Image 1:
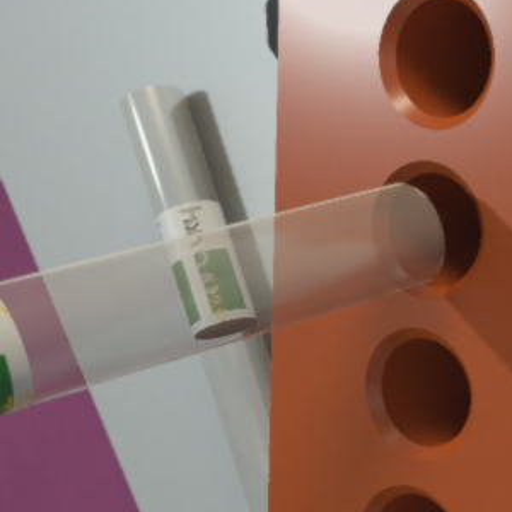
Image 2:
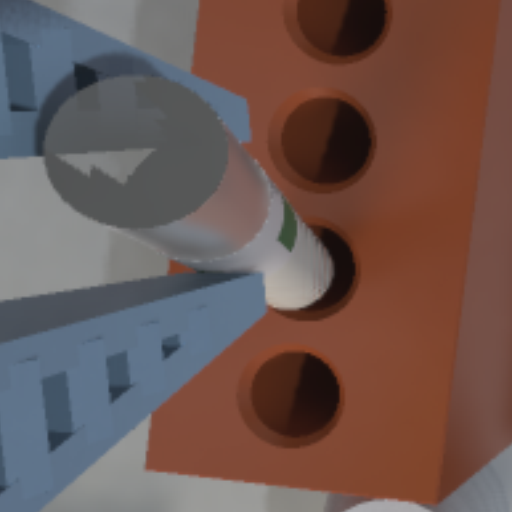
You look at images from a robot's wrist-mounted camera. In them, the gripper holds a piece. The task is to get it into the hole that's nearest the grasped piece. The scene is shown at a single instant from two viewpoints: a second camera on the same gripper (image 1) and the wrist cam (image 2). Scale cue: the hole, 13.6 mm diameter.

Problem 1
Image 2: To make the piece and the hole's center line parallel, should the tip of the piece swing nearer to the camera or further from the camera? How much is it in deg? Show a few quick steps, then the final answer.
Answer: Tip at [290, 271]
50 mm back along its center line: [234, 227]
If it were straight, that would be at [59, 312]
The difference has a component of 168.3 px nearer to the camera
At about 9.48 px/mm, that's 168.3 / 9.48 = 17.8 mm
Its rear end leans asin(17.8 / 50) = 21° that way, so its tip points further from the camera
Answer: nearer, 21°
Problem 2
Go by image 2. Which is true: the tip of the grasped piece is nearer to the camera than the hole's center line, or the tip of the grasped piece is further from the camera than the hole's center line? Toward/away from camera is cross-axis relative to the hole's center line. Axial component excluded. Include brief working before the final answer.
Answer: Image 2: tip at [290, 271], hole at [306, 268]
Image 1: tip at [417, 231], hole at [426, 231]
Let g be the gap along the axis, d the offset away from image 2's camera, and s the offset downward in image 2
s ≈ -0.1 mm
In image 2 it looks 2.2 mm out along the axis: 0.43 g + 0.9 d = 2.2
In image 1 it looks 1.0 mm out along the axis: 0.61 g - 0.79 d + 0.09 s = 1.0
Solving: g = 3.0 mm, d = 1.0 mm
Answer: further
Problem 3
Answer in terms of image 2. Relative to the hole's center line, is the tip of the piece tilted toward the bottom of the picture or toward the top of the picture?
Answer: down
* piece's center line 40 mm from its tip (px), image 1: [73, 327]
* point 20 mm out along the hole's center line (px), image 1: [309, 241]
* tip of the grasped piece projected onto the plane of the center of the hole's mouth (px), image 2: [299, 269]
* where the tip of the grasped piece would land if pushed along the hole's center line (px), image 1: [433, 230]
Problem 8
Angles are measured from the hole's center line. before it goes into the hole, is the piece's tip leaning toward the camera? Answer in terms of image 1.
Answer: yes
